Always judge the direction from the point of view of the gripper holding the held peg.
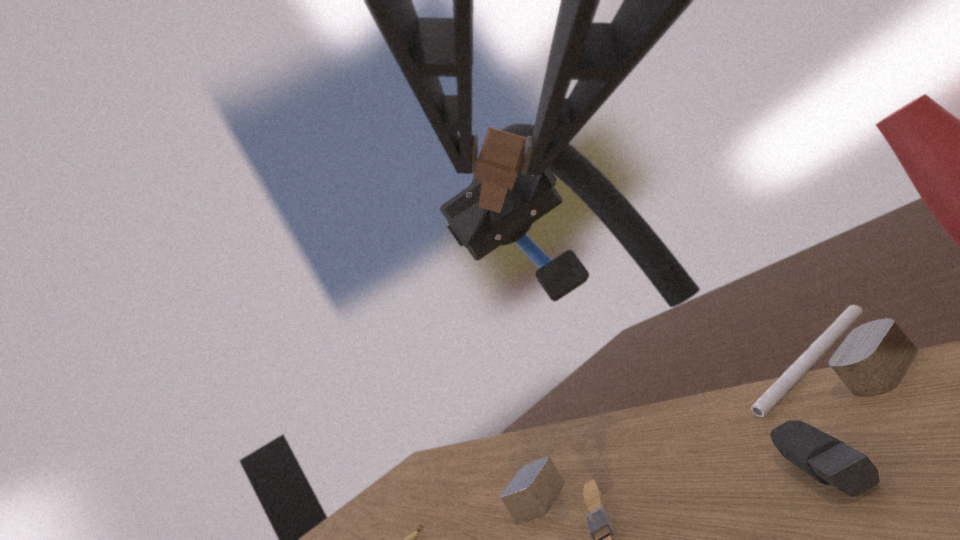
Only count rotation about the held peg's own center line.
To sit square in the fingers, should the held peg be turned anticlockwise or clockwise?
Anticlockwise

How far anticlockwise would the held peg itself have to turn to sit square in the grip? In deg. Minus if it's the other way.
16
